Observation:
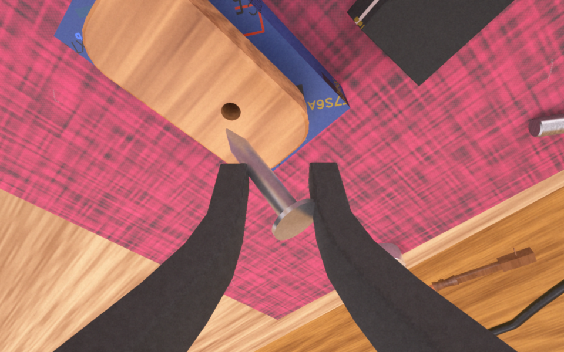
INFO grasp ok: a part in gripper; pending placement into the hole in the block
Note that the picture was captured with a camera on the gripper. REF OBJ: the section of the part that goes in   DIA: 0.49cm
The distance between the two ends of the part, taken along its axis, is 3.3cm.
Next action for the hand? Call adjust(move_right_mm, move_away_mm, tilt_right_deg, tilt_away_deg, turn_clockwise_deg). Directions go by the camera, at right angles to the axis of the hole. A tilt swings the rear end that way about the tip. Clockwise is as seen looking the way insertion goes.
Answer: adjust(0.0, 0.1, -33, 0, 0)
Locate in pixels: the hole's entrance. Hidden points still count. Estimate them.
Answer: (230, 111)
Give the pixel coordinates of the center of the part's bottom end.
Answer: (226, 129)
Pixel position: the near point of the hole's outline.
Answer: (233, 103)
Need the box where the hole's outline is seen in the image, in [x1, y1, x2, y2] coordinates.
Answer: [221, 102, 240, 120]
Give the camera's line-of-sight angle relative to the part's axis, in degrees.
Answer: 44°
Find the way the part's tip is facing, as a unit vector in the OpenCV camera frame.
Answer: [-0.53, -0.64, 0.55]
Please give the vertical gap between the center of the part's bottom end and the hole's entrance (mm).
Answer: 10.2 mm
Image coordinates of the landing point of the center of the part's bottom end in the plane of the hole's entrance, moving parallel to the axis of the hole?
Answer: (231, 111)
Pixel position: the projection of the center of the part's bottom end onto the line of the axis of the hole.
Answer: (226, 130)
